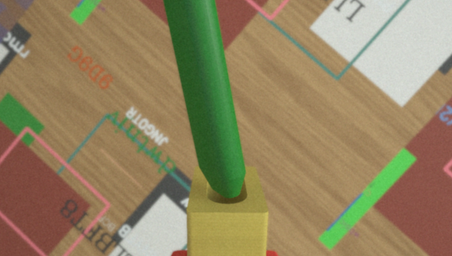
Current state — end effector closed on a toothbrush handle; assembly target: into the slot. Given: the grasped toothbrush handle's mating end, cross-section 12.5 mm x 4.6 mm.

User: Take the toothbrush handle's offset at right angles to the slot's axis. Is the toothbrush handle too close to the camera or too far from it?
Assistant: Too close
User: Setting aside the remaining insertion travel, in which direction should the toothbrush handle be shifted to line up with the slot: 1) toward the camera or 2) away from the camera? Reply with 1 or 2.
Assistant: 2
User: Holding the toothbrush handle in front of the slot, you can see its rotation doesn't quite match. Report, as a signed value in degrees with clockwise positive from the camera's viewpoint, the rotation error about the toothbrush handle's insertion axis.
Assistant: -26 degrees
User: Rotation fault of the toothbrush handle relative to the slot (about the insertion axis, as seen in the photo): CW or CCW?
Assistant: CCW
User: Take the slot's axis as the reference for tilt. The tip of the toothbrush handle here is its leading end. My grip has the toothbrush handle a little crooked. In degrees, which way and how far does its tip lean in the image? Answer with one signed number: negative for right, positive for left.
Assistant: -12°
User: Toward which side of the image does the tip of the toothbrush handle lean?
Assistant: Right
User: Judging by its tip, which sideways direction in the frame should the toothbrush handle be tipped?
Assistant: Left
